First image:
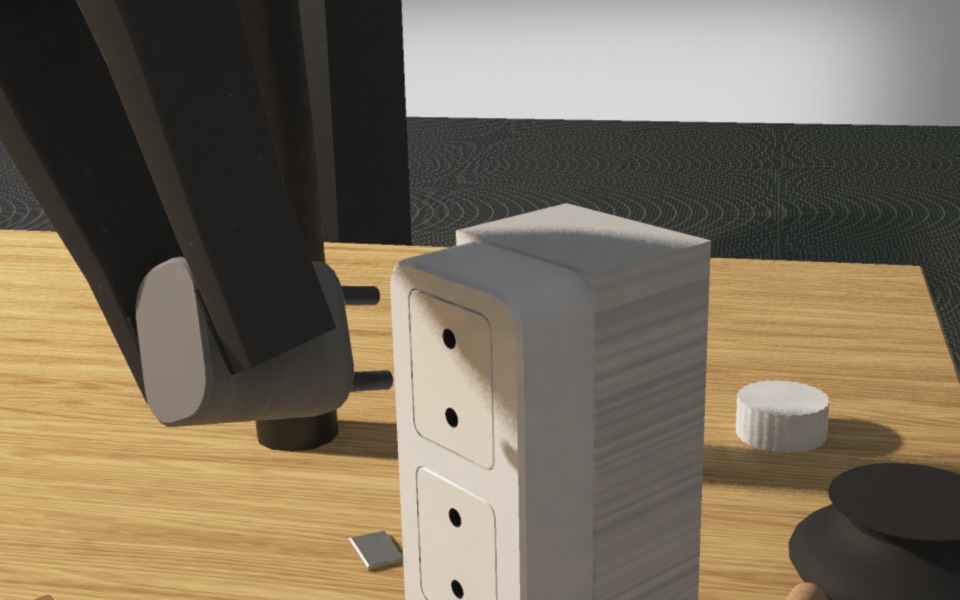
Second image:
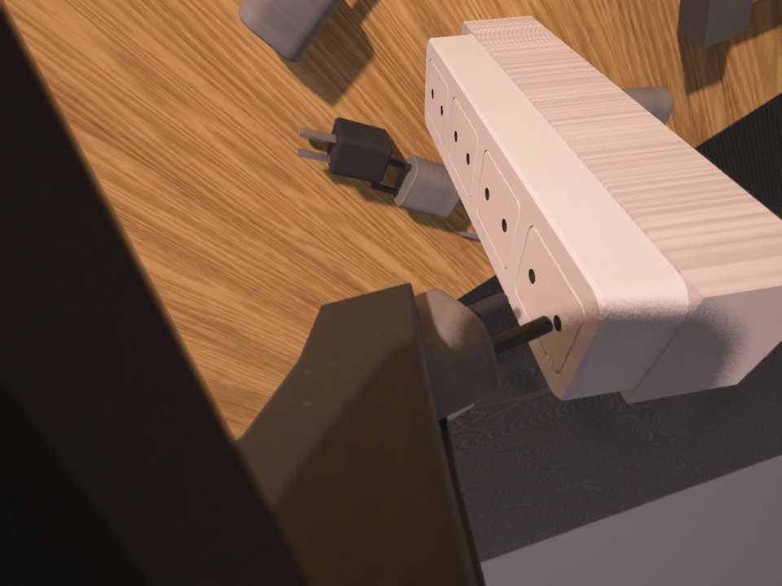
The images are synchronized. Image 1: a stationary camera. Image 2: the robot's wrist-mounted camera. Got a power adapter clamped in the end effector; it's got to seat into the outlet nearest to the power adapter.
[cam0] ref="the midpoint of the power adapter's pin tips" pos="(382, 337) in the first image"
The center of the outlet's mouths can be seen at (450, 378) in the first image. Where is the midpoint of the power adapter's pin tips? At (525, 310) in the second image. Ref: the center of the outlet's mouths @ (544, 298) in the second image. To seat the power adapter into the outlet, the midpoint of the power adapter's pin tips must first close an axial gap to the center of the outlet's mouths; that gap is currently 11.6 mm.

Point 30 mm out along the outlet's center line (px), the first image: (338, 415)
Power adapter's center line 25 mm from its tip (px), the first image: (290, 339)
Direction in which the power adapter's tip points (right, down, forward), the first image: [0.71, 0.00, 0.71]
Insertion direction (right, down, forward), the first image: [0.77, -0.22, 0.60]
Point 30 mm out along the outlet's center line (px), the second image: (445, 313)
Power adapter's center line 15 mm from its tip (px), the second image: (476, 331)
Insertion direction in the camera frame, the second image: [0.99, -0.14, 0.10]
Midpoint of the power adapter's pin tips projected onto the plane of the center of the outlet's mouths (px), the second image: (567, 303)
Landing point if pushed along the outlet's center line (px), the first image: (423, 325)
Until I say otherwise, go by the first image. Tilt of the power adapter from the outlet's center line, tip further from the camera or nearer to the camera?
Further
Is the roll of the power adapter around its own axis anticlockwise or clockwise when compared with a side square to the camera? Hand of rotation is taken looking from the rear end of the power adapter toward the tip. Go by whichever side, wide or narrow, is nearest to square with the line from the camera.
Anticlockwise
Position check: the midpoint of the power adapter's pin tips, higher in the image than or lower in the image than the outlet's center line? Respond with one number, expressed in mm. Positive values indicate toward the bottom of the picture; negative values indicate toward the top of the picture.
-13
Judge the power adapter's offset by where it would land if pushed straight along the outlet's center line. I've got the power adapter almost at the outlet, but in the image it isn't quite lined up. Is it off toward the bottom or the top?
top
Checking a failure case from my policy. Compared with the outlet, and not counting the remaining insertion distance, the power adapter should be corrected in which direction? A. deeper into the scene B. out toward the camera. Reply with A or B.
B
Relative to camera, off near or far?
Far
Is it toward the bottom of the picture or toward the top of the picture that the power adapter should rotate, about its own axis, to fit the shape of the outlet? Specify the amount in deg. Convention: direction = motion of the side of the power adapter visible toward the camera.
26.5 deg down
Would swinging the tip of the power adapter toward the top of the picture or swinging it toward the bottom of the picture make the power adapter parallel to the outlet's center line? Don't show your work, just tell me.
Up
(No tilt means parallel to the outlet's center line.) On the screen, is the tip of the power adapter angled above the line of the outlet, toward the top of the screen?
No
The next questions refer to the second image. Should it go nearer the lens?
No
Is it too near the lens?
Yes
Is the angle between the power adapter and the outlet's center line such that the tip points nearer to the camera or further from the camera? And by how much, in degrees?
5.8 deg further
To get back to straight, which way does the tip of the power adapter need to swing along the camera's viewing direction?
Toward the camera
